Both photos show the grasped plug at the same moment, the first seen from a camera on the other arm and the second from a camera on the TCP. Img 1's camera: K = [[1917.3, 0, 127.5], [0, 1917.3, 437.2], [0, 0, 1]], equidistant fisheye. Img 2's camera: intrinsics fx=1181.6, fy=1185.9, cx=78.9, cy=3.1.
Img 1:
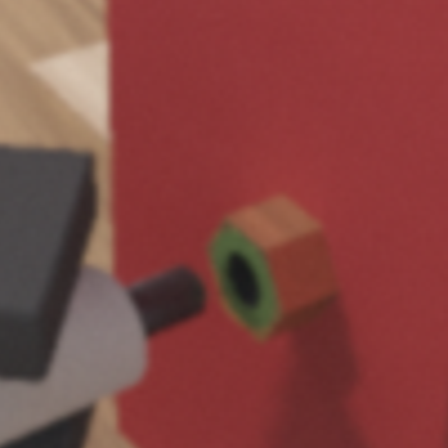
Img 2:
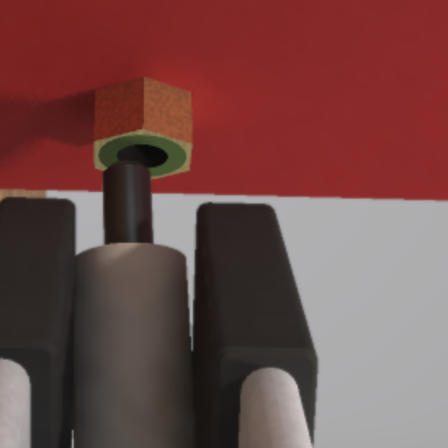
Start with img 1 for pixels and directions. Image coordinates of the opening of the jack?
(243, 280)
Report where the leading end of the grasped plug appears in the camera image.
(195, 287)
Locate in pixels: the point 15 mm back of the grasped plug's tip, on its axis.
(73, 340)
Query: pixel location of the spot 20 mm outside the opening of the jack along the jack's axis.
(69, 350)
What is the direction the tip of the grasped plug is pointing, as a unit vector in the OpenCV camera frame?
[0.80, -0.37, 0.48]
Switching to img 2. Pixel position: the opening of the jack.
(142, 156)
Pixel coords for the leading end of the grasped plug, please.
(126, 166)
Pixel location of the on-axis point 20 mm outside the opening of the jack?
(140, 322)
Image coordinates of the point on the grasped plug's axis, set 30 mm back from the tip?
(135, 445)
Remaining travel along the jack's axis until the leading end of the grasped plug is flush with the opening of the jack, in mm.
3.3 mm
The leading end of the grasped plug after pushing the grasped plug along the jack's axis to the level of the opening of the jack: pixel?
(126, 141)
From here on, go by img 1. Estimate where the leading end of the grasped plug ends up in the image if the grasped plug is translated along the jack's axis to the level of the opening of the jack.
(222, 277)
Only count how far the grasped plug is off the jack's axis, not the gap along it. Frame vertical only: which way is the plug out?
Toward the top
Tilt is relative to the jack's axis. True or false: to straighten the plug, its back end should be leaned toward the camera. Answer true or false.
false
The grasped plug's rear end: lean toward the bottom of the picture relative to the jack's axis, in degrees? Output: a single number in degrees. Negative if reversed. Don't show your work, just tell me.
1
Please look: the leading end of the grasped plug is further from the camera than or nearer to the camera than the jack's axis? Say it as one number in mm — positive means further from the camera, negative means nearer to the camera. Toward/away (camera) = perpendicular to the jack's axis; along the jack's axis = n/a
3.9
